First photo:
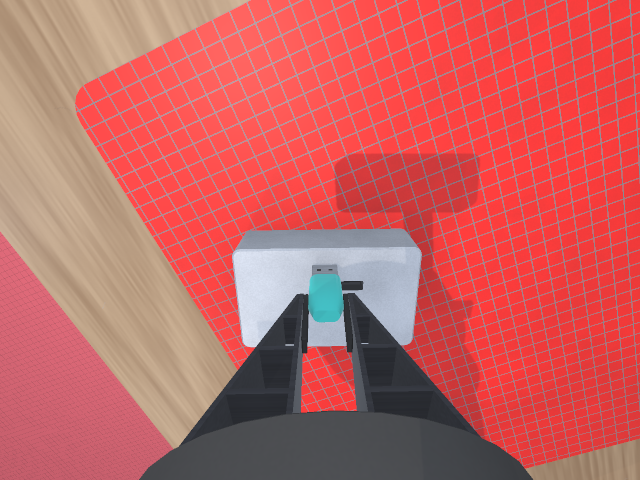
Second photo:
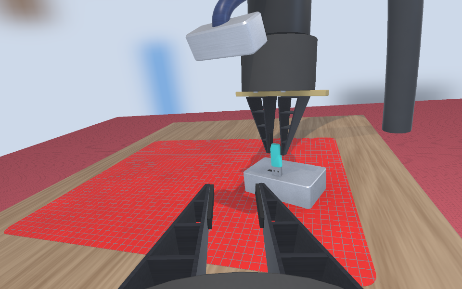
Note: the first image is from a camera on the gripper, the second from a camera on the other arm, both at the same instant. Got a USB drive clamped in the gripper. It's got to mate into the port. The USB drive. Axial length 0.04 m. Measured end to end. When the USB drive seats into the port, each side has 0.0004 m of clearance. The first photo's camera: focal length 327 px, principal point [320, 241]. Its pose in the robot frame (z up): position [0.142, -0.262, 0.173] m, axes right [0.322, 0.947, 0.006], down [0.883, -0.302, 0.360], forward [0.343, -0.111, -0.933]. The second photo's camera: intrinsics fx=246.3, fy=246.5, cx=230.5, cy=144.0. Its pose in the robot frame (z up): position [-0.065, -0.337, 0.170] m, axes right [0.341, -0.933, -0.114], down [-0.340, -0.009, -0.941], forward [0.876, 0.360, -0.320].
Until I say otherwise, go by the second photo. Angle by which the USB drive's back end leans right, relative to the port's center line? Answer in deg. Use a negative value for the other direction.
0.0

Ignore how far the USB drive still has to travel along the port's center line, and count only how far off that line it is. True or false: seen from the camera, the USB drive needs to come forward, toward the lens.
False

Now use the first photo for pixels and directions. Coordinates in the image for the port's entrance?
[350, 285]

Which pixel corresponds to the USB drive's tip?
[324, 268]

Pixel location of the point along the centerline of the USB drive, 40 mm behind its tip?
[326, 316]

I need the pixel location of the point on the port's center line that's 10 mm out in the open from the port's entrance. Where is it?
[352, 296]

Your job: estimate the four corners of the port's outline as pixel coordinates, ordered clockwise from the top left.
[337, 281], [363, 280], [363, 290], [337, 290]

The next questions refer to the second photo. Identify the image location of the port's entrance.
[272, 170]

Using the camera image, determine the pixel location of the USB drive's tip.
[277, 174]

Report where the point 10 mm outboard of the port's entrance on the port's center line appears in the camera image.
[271, 163]

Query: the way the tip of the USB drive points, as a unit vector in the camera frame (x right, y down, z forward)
[0.11, 0.94, 0.32]

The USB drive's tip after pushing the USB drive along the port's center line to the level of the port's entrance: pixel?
[277, 176]

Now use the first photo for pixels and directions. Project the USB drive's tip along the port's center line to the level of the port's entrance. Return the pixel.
[324, 267]

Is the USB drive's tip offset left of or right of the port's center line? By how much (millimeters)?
left, 11.7 mm
